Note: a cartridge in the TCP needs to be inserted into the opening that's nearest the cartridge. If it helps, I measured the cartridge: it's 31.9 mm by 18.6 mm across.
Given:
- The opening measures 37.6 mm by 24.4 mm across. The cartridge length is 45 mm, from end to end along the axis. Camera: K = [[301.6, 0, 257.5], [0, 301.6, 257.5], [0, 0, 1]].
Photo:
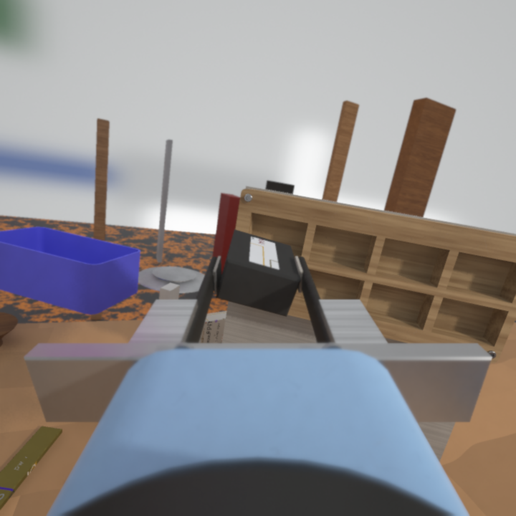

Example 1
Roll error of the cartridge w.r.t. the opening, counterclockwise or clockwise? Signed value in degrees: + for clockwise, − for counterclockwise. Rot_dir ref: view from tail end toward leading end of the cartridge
8
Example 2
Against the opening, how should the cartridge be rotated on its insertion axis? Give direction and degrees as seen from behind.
Anticlockwise 8°
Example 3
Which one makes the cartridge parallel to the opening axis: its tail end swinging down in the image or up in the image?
Up
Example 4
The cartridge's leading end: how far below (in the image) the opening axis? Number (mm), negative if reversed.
4.2
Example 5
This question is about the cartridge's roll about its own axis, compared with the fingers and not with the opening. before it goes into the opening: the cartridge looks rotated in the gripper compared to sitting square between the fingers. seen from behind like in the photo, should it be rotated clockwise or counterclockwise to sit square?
counterclockwise
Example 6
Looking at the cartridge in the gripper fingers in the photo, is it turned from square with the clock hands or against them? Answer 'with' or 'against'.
with
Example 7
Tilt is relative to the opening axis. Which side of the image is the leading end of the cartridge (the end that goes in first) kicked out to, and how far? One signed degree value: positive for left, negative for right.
10°
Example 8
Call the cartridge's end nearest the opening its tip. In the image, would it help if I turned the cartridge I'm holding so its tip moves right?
Yes
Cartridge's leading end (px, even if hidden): (257, 252)
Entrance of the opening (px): (276, 236)
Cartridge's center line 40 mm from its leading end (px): (257, 284)
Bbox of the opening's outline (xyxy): [245, 212, 308, 259]
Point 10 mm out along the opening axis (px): (274, 238)
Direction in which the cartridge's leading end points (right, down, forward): [0.00, -0.36, 0.93]
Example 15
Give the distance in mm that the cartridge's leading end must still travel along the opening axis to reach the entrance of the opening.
Unclear from nearly end-on: roughly 31 to 52 mm. A side view would help.
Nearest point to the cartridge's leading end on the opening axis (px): (268, 245)
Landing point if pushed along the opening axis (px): (267, 242)
